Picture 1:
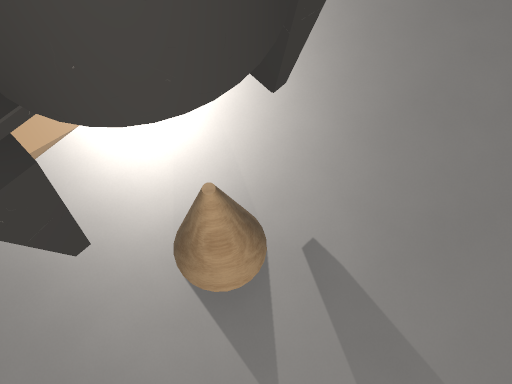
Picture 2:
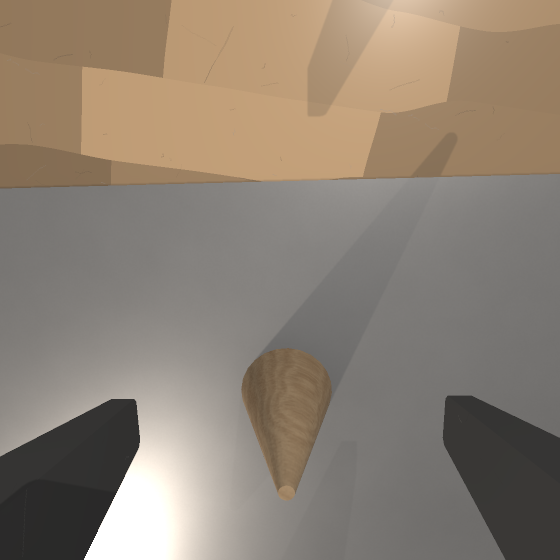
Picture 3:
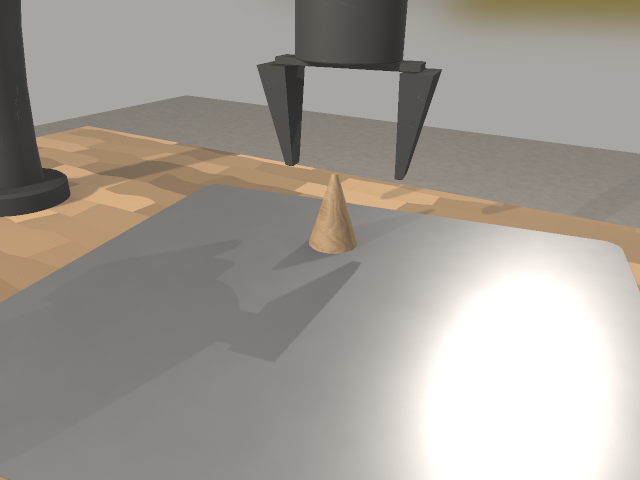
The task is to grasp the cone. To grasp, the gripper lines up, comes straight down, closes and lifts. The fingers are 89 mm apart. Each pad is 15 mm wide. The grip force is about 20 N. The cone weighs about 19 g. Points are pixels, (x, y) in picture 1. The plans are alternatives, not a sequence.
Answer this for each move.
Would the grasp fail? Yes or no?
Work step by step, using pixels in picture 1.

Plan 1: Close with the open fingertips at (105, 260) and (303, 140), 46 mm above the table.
Way in: clear.
The fingers overlap it by 16 mm from their tips.
Width at the pads: 13 mm
Once gripped, the pads press on it about 15° from head-on.
Weight: about 19 g
Center of mass: (217, 232), 1 mm horizontally from the middle of where it's gripped
The pads can hold that.
Answer: No

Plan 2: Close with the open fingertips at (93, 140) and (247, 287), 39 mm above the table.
Way in: clear.
The fingers overlap it by 17 mm from their tips.
They only catch its edge, so the first finger pushes it aside.
Answer: Yes
